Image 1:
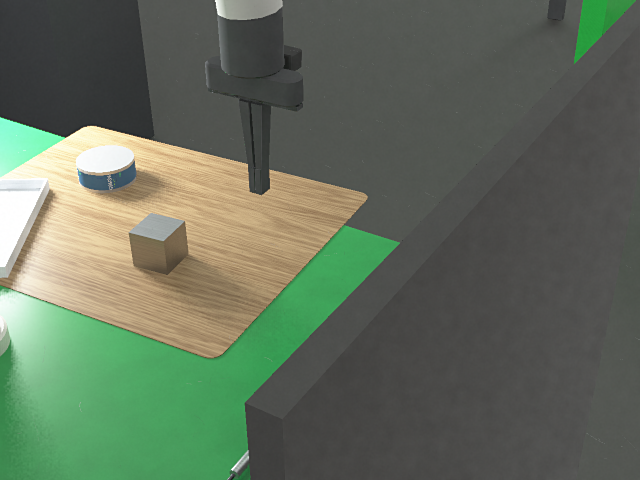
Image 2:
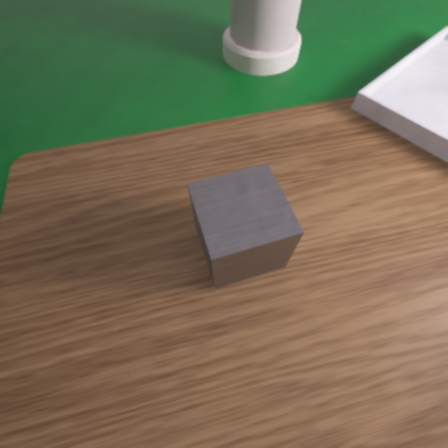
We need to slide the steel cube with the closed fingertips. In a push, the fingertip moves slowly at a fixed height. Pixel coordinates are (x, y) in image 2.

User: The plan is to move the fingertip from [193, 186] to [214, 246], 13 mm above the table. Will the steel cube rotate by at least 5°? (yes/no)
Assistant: yes
